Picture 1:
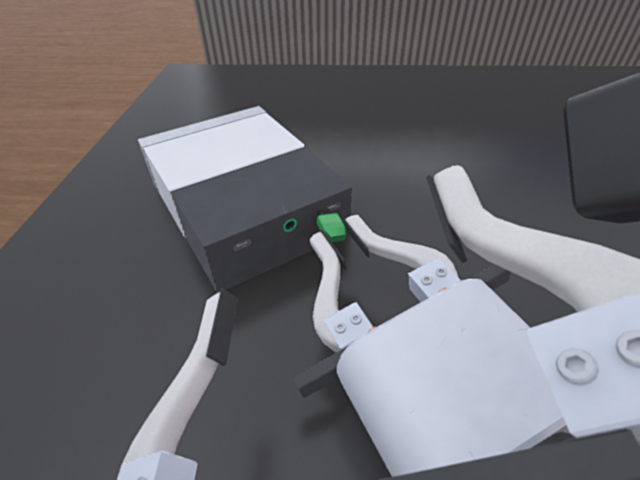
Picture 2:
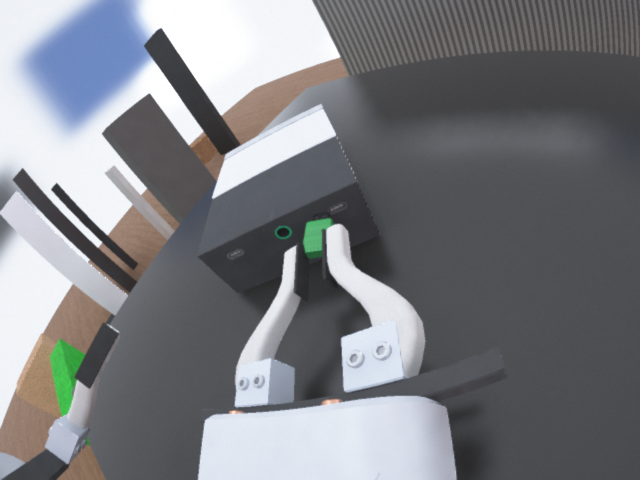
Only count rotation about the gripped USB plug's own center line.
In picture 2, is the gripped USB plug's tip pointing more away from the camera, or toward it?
away

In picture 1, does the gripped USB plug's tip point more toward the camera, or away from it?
away

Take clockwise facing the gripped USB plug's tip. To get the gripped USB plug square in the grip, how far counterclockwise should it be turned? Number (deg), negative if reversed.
-19
